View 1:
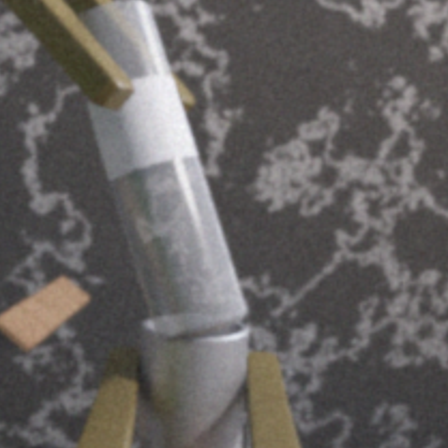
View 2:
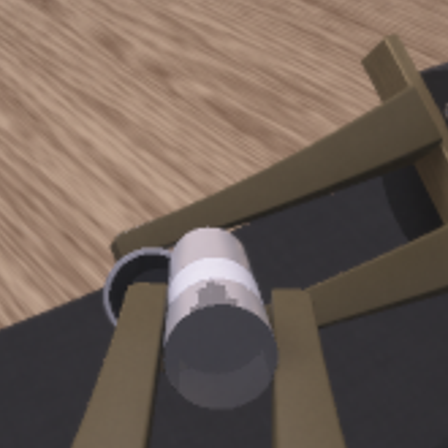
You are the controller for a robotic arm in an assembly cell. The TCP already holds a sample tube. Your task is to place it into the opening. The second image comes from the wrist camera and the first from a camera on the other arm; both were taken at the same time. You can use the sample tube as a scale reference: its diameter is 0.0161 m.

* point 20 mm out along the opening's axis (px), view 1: (199, 226)
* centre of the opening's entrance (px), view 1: (195, 325)
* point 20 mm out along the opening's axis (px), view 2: (144, 286)
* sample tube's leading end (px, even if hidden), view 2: (208, 263)
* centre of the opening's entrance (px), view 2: (152, 296)

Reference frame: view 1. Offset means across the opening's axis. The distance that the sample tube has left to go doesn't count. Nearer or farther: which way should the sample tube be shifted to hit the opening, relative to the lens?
Farther

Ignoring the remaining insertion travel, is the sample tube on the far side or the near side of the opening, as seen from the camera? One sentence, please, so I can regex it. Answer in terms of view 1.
It is on the near side.

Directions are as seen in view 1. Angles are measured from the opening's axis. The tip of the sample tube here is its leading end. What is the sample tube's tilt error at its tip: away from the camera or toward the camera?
The tip is off by 6° toward the camera.
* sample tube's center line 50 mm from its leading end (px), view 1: (121, 66)
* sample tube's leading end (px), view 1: (203, 329)
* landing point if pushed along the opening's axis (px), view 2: (208, 265)
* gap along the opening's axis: 2.7 mm
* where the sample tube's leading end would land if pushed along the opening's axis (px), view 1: (203, 343)

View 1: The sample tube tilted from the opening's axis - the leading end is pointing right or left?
right

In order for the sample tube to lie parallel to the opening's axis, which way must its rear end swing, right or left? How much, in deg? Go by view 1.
right, 20°
